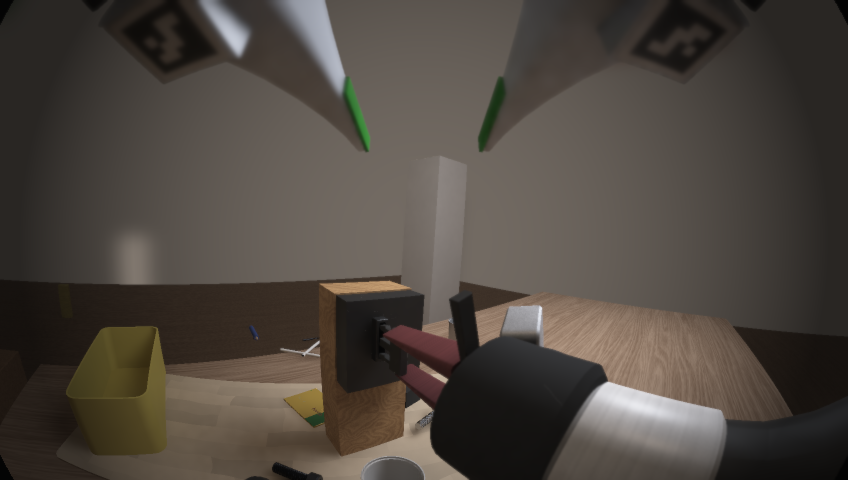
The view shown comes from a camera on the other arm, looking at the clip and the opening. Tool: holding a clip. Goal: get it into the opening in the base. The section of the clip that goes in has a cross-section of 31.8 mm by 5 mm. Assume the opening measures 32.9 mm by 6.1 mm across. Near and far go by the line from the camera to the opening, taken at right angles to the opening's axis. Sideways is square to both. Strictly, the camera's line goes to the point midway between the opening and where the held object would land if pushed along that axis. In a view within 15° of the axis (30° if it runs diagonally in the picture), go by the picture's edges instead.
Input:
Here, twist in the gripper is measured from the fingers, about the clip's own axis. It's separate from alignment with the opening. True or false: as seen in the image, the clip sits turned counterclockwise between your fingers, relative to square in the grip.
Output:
False
